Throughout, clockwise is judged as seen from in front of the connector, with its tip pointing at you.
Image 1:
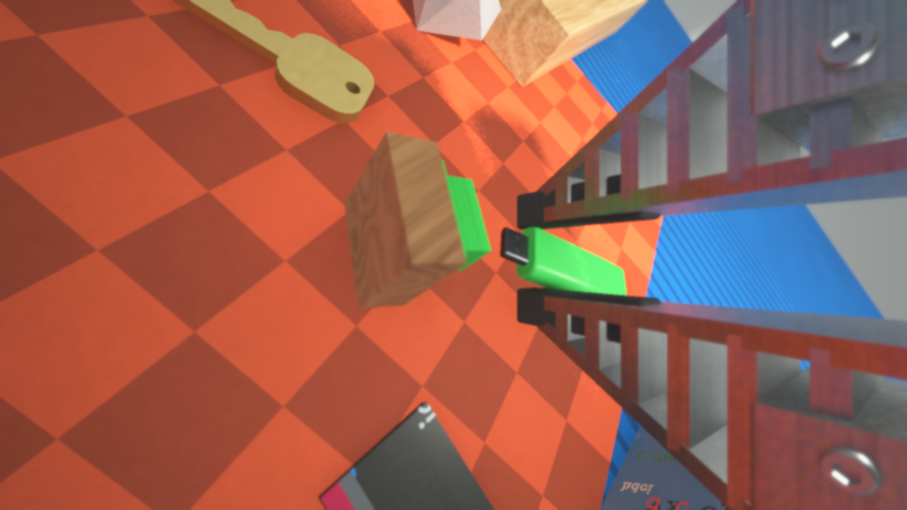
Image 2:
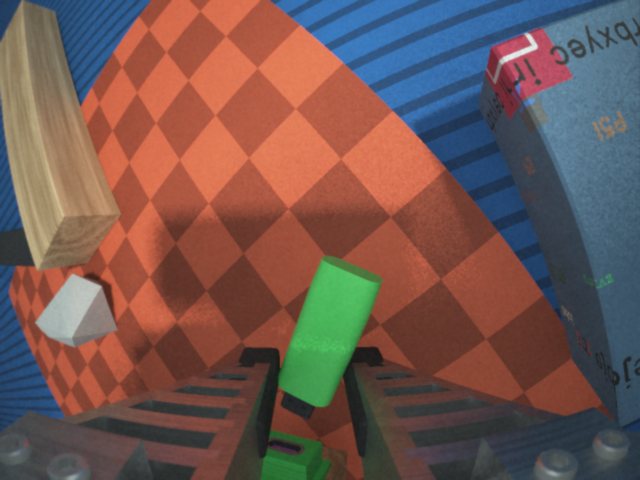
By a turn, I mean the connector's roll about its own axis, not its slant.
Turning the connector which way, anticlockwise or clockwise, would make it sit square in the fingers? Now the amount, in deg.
21.6° clockwise
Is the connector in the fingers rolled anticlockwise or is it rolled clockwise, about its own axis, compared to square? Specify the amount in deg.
21.6° anticlockwise
